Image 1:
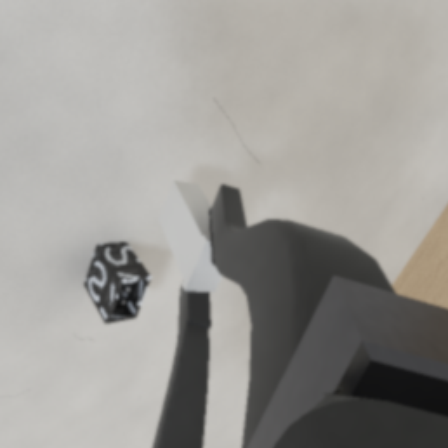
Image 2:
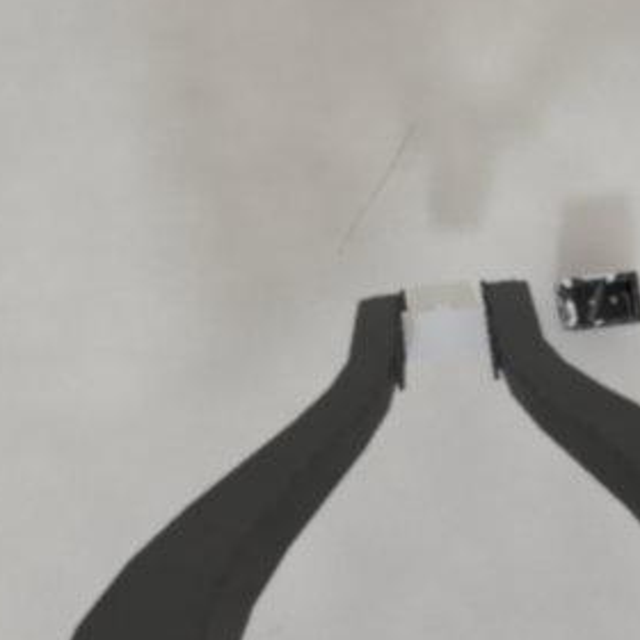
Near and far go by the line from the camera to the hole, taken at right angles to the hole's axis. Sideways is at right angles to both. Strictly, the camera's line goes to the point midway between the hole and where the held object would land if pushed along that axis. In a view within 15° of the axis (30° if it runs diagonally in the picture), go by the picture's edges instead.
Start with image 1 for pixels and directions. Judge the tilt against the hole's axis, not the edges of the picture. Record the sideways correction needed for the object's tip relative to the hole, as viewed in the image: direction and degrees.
Left, 11°
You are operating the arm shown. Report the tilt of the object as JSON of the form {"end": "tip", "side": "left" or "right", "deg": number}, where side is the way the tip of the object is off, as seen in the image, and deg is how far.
{"end": "tip", "side": "right", "deg": 11}
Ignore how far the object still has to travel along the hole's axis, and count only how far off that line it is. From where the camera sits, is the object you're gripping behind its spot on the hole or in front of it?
In front
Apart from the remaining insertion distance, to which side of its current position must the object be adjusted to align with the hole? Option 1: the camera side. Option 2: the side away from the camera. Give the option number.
2
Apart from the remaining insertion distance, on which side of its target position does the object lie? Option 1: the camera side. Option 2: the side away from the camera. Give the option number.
1
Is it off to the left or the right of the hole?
right
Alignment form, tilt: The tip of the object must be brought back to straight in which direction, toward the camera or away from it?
The tip must be brought back 8° toward the camera.
